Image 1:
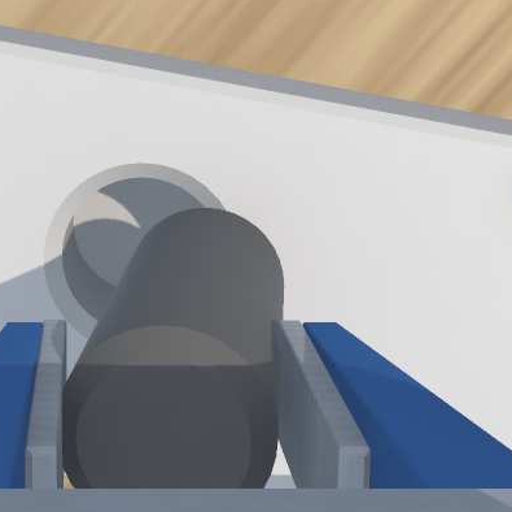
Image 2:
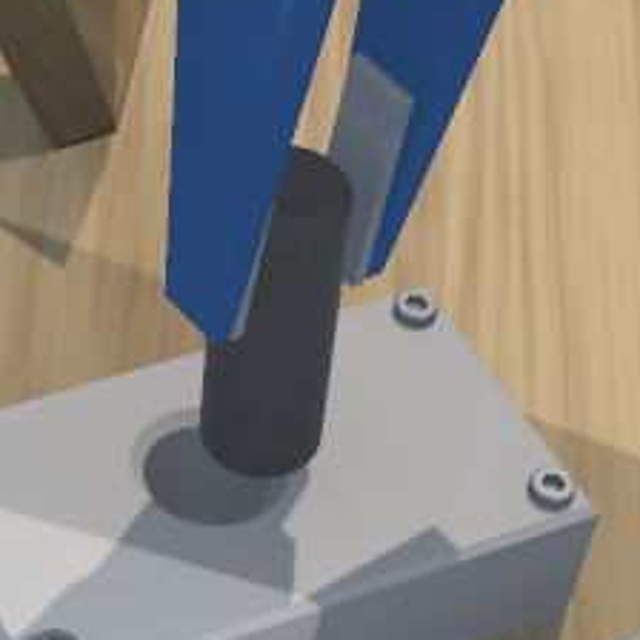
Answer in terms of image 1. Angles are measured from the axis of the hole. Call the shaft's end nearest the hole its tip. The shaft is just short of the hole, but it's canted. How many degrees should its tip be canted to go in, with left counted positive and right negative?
+5°
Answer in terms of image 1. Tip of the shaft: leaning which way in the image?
Right
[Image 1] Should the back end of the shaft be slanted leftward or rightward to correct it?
It should be slanted rightward.
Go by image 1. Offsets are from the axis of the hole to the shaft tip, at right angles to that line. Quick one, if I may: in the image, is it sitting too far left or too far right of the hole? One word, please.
right
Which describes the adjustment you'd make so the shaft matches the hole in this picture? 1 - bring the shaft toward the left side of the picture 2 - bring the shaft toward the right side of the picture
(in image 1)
1
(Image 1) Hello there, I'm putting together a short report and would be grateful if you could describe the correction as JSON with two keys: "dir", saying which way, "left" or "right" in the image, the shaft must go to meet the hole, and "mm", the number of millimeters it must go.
{"dir": "left", "mm": 7.5}
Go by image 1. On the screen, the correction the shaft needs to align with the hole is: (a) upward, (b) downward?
(a) upward
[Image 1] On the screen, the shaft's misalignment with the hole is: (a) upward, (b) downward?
(b) downward
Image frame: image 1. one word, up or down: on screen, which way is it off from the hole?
down
